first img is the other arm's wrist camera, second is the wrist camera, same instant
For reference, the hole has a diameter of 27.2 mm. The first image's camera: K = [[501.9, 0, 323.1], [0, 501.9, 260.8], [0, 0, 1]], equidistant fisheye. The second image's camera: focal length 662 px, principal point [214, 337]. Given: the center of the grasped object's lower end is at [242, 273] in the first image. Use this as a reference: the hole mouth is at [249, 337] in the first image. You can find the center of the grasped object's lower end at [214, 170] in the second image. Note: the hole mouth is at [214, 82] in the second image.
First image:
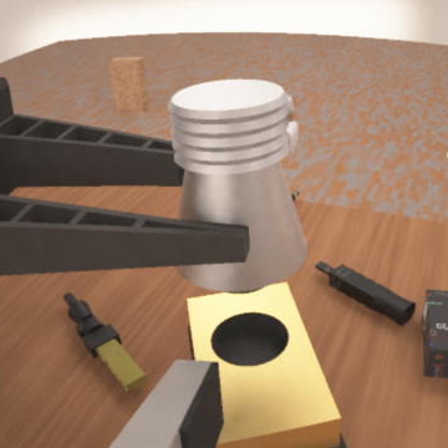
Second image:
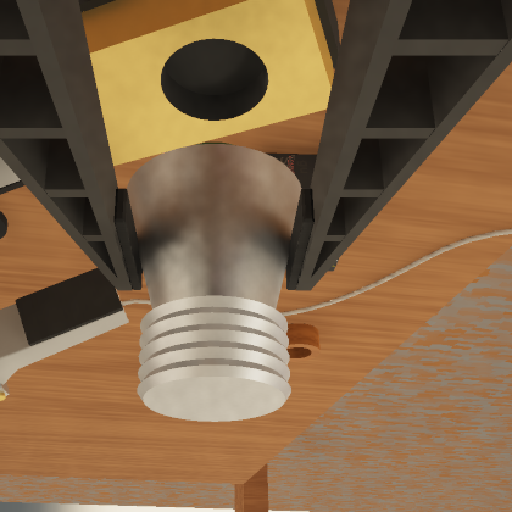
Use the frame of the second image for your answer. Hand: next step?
It's lined up and straight, so push it straight in.
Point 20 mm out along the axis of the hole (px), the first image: [244, 292]
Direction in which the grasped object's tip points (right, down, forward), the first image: [-0.01, 0.82, 0.58]
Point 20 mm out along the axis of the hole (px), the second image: [214, 145]
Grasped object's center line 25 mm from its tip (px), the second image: [214, 263]
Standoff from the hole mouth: 27.4 mm
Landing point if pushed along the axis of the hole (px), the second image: [214, 82]
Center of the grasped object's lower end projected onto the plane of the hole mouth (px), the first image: [249, 338]
